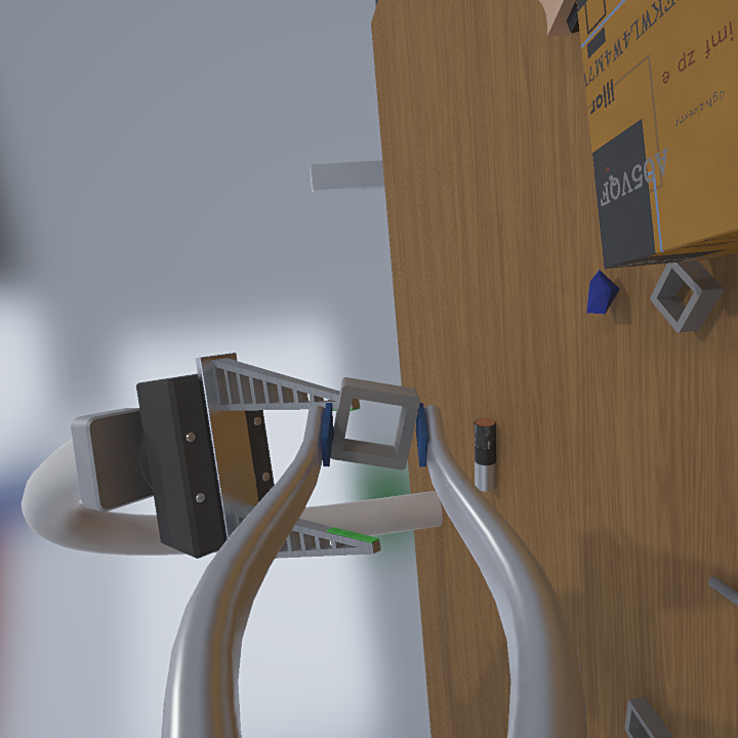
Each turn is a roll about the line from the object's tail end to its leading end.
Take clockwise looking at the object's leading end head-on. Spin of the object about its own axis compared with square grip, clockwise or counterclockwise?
Counterclockwise
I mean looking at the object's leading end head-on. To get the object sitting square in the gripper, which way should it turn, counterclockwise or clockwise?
Clockwise
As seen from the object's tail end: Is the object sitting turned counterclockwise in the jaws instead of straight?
No
